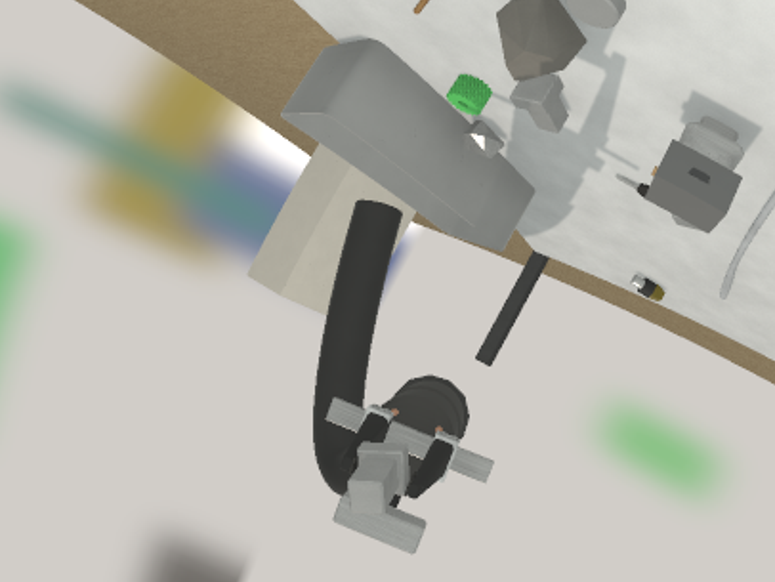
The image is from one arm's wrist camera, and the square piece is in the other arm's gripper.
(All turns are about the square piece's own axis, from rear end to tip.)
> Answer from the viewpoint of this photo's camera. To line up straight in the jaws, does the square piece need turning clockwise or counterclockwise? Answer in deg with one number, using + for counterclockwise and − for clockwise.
-22
